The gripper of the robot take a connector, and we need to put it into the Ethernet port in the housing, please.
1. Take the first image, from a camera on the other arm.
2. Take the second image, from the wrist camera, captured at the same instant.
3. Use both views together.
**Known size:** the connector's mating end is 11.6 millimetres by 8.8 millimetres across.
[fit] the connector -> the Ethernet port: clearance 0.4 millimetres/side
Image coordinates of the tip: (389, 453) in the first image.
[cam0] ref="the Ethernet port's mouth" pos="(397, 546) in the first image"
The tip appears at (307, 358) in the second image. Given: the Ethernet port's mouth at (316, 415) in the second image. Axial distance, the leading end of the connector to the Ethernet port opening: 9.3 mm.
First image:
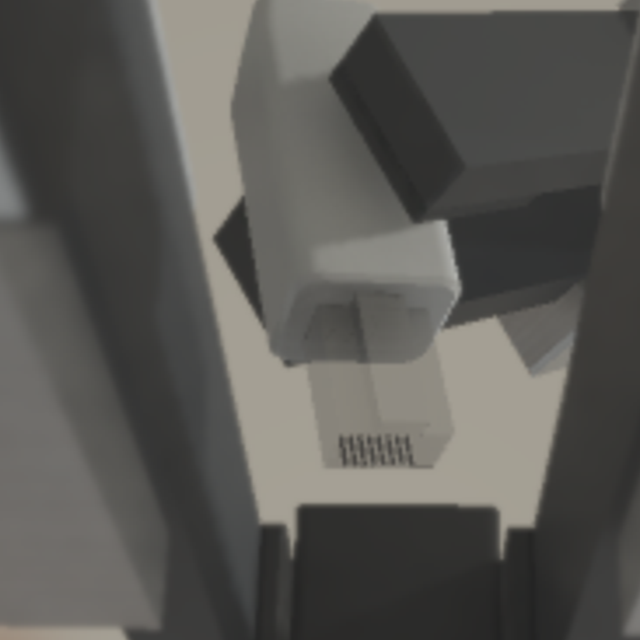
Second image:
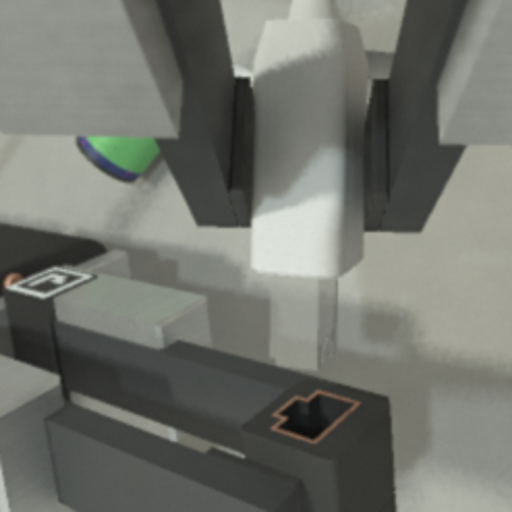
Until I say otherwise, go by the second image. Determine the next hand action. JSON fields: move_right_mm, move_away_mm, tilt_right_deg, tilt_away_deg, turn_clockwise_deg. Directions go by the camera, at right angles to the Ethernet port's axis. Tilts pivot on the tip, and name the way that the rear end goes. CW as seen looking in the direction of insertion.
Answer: {"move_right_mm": 0.7, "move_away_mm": -1.6, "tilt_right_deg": -6, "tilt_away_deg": -9, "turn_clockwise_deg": 17}
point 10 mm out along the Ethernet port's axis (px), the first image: (398, 455)
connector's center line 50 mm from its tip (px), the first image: (313, 59)
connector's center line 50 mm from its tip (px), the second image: (313, 42)
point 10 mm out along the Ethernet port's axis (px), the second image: (311, 359)
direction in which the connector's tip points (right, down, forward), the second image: [-0.01, 1.00, 0.09]
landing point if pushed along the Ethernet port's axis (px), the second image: (311, 410)
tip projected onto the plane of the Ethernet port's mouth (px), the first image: (387, 539)
